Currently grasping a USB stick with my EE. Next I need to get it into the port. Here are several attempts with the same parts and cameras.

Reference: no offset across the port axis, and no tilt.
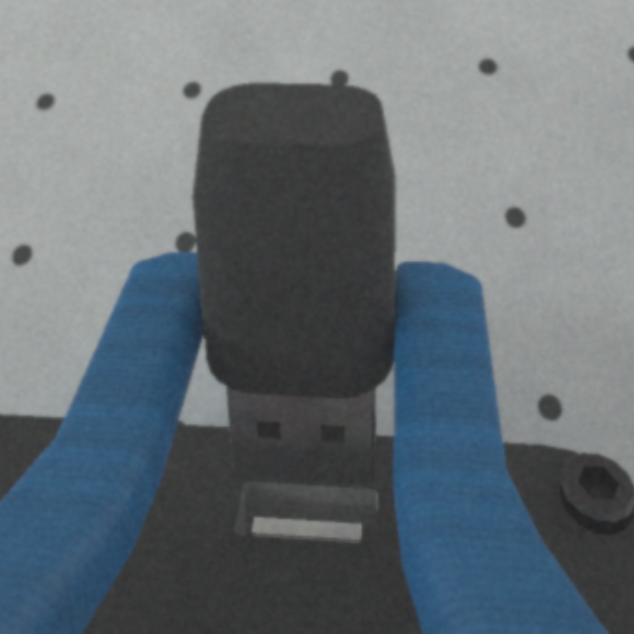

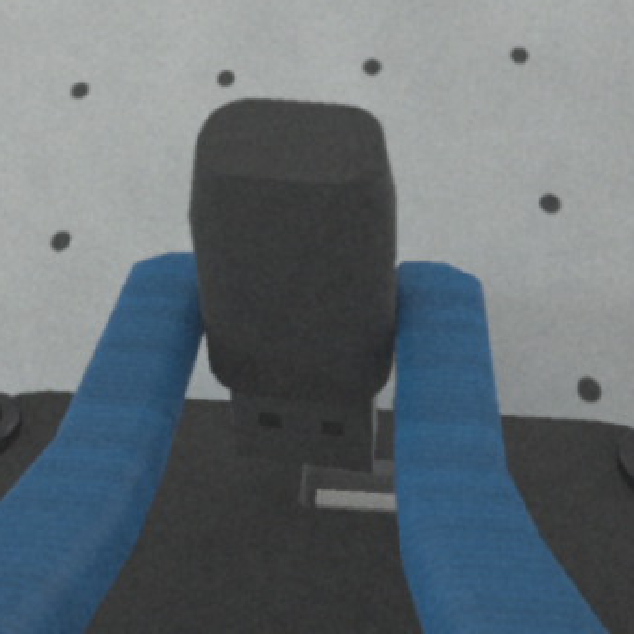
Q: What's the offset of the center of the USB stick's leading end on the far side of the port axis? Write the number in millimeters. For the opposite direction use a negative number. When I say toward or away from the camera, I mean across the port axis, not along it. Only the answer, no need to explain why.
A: 1
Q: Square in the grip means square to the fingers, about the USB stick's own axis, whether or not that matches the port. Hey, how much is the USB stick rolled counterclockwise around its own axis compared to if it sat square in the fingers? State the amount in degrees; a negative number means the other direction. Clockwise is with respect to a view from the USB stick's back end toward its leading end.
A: -4
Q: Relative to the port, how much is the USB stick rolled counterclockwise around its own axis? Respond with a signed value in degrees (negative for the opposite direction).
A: -4
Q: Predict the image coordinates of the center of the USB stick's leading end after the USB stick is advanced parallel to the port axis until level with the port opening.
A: (309, 479)

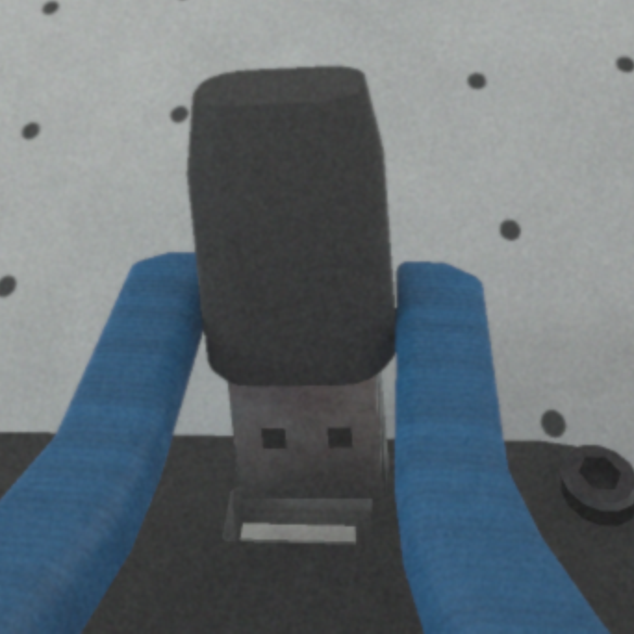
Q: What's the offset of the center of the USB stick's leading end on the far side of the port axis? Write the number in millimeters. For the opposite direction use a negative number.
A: -1
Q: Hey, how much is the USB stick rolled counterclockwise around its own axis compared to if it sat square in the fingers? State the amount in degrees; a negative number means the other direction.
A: 0
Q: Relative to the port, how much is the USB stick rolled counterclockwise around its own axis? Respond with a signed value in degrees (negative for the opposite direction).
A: -1
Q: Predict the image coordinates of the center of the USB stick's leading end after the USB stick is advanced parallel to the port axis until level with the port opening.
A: (318, 522)

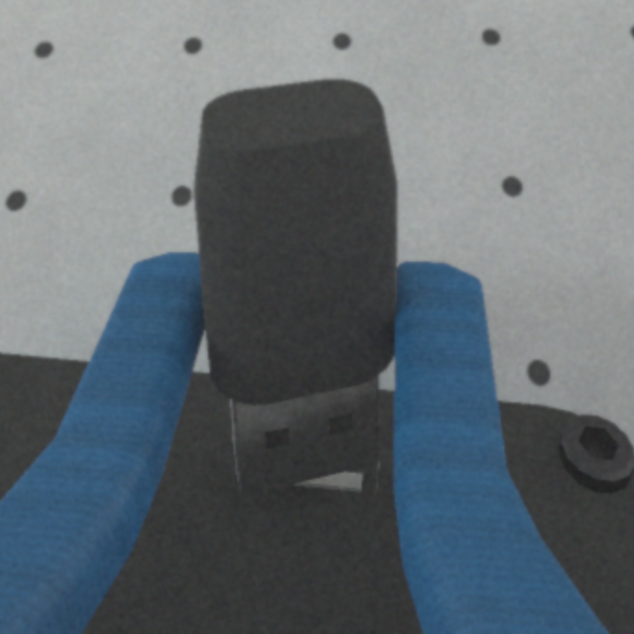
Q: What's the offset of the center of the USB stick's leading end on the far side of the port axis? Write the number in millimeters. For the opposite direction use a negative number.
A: -2
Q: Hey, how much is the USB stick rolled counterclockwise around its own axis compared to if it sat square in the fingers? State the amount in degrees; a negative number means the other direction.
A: 18
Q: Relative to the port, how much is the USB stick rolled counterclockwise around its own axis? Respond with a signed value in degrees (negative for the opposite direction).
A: 18
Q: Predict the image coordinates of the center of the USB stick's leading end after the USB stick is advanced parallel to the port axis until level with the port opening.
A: (305, 476)

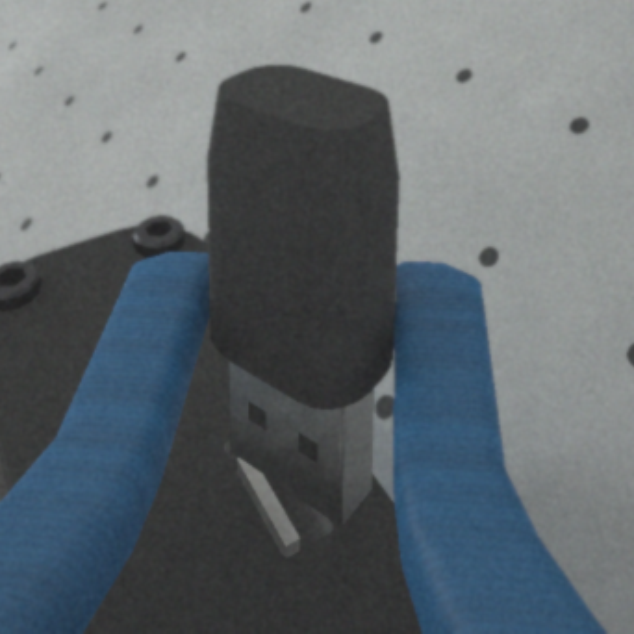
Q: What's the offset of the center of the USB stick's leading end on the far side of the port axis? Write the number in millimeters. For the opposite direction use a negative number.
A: -3
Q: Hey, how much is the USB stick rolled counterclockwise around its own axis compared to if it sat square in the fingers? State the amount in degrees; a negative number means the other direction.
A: -32
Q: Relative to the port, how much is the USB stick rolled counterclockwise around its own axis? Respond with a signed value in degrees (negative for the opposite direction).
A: 22
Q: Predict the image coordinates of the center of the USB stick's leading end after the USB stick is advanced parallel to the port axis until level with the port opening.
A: (298, 517)

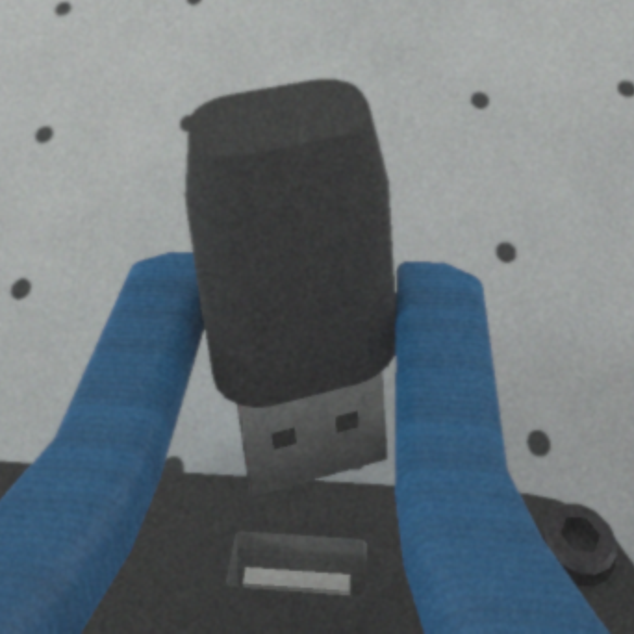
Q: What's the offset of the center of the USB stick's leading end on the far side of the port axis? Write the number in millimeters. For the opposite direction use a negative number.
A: 0
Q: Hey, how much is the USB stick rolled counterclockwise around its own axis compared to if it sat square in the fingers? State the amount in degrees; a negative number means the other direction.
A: 18
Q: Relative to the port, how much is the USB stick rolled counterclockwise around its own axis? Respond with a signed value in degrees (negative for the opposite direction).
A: 18
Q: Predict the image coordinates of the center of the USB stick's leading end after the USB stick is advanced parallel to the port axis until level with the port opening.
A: (318, 559)
